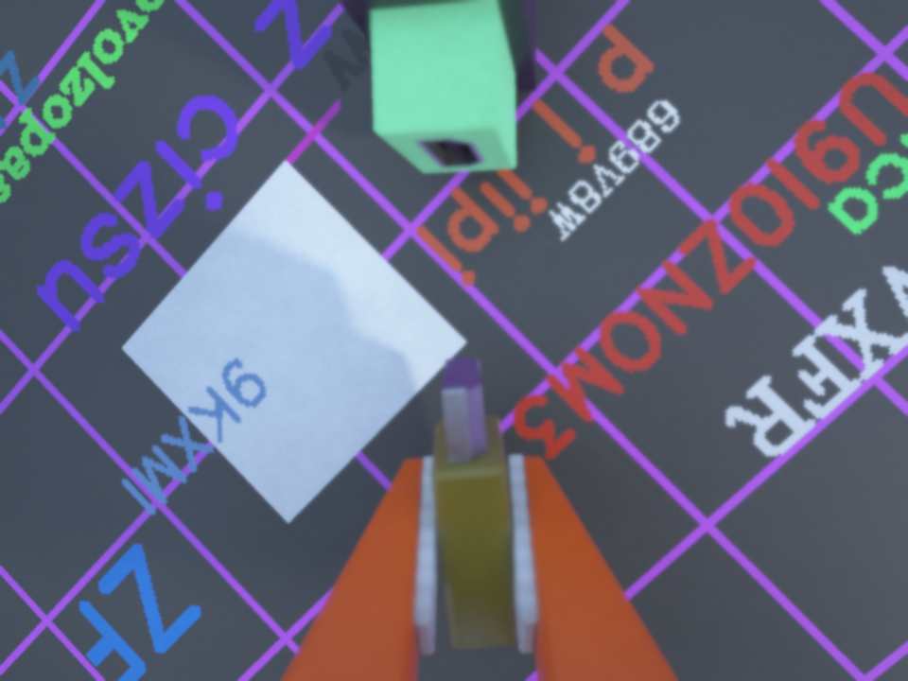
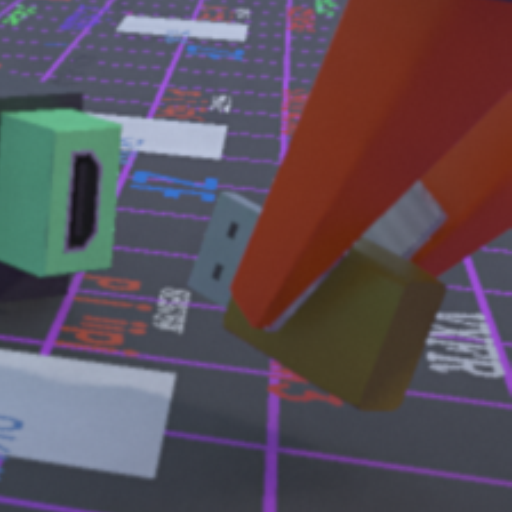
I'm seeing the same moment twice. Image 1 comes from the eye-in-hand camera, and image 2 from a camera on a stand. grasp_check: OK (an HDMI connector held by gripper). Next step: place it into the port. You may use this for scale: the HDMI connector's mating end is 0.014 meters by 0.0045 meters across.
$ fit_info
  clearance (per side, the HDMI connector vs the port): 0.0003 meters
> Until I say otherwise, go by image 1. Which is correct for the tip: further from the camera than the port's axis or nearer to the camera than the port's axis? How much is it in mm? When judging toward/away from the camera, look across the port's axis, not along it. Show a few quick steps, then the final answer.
Image 1: tip at (461, 372), port at (454, 153)
Image 2: tip at (213, 238), port at (83, 200)
Let g be the gap along the axis, d the offset away from image 1's camera, and s the offset to the right in image 1
s ≈ 0.4 mm
In image 1 it looks 25.7 mm out along the axis: 0.98 g + 0.21 d = 25.7
In image 2 it looks -0.9 mm across the axis (down is positive): 0.99 d - 0.17 s = -0.9
Solving: g = 26.4 mm, d = -0.8 mm
Answer: 0.8 mm nearer
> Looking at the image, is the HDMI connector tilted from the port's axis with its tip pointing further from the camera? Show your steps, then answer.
Tip at (461, 372)
30 mm back along its center line: (481, 587)
If it were straight, that would be at (466, 610)
The difference has a component of 18.3 px further from the camera
At about 3.51 px/mm, that's 18.3 / 3.51 = 5.2 mm
Its rear end leans asin(5.2 / 30) = 10° that way, so its tip points nearer to the camera
Answer: No
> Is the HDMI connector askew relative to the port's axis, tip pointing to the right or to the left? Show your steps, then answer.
Tip at (461, 372)
30 mm back along its center line: (481, 587)
If it were straight, that would be at (466, 610)
The difference has a component of 15.8 px to the right
At about 7.74 px/mm, that's 15.8 / 7.74 = 2.0 mm
Its rear end leans asin(2.0 / 30) = 4° that way, so its tip points to the left
Answer: Left
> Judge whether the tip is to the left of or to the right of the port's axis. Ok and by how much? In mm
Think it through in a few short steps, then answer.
Tip at (461, 372), port at (454, 153)
Gap along the axis ≈ 26.5 mm
Pushed straight in, it lands at (457, 152)
Its miss has a component of 3.3 px to the right
Scale that way ≈ 8.31 px/mm
Offset = 3.3 / 8.31 = 0.4 mm
Answer: 0.4 mm right
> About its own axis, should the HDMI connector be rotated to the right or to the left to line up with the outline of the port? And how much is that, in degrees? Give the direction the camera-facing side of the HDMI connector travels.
9° left
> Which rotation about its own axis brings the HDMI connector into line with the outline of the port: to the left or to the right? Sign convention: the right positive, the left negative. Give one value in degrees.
-9
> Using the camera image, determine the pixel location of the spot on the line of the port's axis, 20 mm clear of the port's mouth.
(457, 319)
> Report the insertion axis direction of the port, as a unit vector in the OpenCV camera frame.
[-0.02, -1.00, -0.06]
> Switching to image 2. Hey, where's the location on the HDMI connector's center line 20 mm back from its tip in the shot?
(326, 303)
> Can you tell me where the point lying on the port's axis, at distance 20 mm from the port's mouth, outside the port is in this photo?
(177, 233)
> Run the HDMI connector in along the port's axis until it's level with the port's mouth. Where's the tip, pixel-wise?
(87, 195)
